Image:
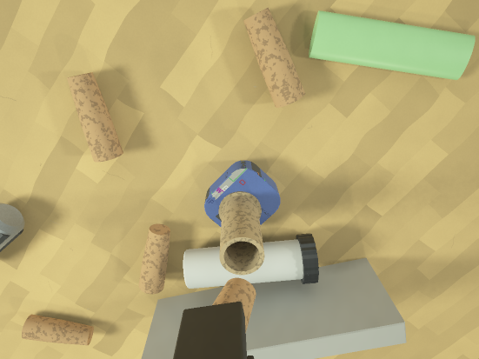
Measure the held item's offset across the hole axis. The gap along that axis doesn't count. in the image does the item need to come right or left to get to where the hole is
right

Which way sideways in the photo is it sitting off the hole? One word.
left

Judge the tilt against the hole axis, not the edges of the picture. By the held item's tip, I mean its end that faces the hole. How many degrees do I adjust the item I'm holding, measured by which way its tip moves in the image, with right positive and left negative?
-18°

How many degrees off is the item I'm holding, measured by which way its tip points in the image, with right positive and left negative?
18°

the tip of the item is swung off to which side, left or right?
right
